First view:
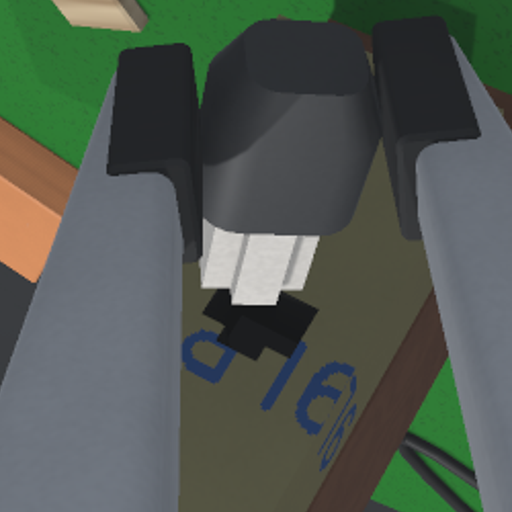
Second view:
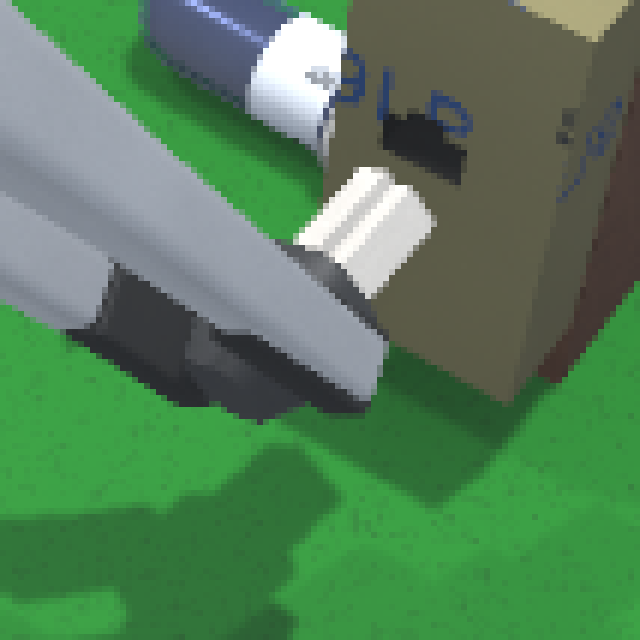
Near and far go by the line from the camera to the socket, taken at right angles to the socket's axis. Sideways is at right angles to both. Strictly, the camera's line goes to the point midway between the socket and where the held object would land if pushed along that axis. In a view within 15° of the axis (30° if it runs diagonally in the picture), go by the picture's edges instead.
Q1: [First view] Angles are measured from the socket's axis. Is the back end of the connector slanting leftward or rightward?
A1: It slants rightward.
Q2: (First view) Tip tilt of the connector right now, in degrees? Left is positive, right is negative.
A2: +15°
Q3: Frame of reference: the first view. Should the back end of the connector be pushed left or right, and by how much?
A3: Left, 15°
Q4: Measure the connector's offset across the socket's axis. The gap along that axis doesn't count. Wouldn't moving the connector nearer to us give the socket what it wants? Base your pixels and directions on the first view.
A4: Yes
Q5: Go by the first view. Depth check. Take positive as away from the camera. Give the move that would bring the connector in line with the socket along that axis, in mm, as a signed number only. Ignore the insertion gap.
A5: -1.8
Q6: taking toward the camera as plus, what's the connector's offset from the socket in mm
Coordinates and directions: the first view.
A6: -1.8 mm
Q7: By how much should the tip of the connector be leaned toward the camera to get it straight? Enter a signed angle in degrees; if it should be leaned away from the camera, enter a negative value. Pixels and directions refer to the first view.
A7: -8°
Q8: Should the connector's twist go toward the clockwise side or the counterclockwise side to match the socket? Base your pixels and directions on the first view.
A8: clockwise
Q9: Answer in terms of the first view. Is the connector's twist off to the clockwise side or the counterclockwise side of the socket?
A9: counterclockwise
